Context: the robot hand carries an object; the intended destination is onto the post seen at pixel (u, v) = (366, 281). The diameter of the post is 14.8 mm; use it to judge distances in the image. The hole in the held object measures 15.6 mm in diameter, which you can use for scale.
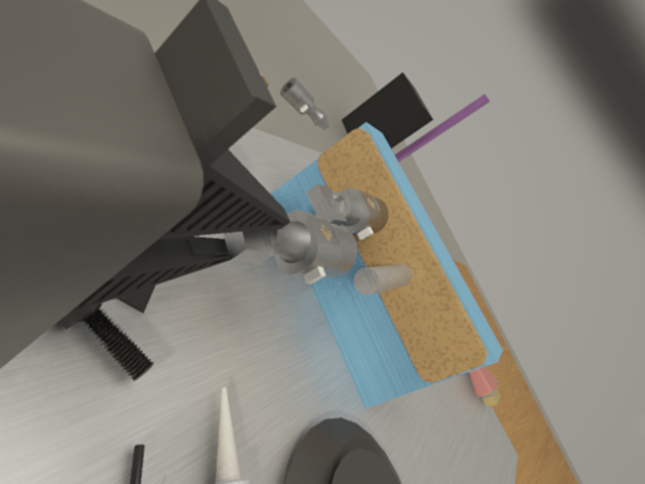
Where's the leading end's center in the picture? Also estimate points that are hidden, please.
[334, 251]

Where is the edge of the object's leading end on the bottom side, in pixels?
[335, 277]

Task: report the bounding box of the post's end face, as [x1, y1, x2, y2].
[353, 267, 378, 294]

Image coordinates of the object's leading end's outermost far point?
[313, 254]

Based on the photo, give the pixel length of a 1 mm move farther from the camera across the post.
1.7

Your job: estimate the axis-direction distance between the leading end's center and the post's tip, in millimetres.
20.1 mm

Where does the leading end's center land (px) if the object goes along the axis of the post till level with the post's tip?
[351, 251]

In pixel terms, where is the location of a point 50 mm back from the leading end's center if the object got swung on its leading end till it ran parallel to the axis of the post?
[276, 252]

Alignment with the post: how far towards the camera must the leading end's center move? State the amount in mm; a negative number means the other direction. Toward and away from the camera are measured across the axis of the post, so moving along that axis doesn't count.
+6.8

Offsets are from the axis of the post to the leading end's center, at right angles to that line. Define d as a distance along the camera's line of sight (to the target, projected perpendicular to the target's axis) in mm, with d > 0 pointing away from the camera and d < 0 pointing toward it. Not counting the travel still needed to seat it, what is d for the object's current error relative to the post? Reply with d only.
6.8

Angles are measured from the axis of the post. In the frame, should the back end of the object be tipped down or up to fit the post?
down

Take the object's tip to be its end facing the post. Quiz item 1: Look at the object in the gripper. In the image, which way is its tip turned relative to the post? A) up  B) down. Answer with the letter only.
B

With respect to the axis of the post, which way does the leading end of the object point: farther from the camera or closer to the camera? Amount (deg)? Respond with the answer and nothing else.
Closer, 3°
